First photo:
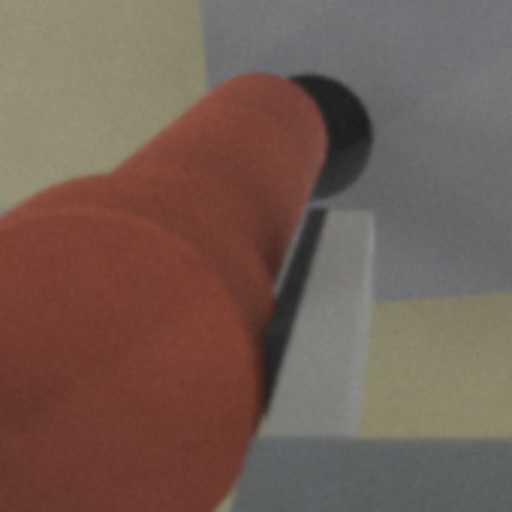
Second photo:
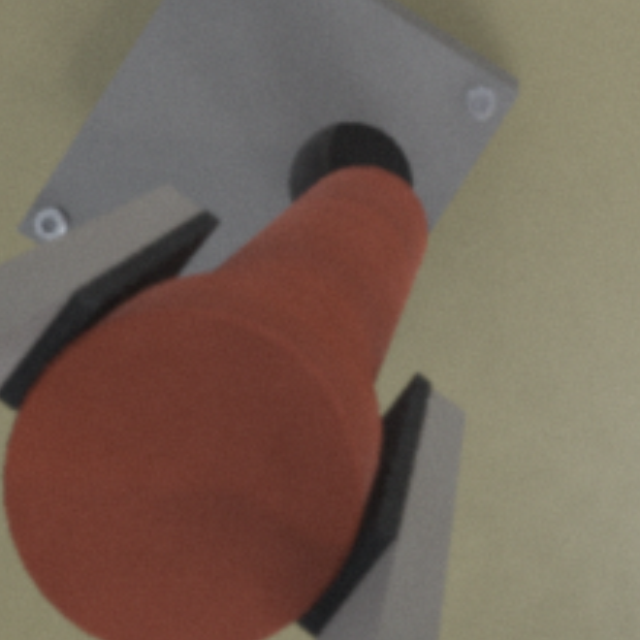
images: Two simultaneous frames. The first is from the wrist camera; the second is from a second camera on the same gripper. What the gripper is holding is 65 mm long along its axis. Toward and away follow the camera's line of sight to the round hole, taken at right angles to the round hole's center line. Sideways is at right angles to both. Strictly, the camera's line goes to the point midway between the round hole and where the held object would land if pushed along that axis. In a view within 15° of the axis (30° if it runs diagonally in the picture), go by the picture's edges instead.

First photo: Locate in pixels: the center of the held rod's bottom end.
(257, 141)
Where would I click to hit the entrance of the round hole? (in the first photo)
(308, 137)
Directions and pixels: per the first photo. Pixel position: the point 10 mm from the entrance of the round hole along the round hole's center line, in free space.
(300, 155)
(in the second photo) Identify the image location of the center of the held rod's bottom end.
(361, 232)
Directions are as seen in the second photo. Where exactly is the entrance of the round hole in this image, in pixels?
(350, 183)
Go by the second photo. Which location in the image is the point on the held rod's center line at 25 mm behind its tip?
(321, 289)
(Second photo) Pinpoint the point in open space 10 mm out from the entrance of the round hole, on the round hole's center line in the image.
(336, 197)
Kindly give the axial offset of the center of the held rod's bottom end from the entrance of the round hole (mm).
9.9
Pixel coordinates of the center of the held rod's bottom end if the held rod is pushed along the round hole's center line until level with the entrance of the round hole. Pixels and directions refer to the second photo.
(373, 216)
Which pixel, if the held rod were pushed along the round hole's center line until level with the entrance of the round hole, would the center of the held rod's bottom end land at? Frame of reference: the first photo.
(269, 124)
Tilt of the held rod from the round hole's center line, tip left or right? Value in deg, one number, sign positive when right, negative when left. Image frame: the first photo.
0
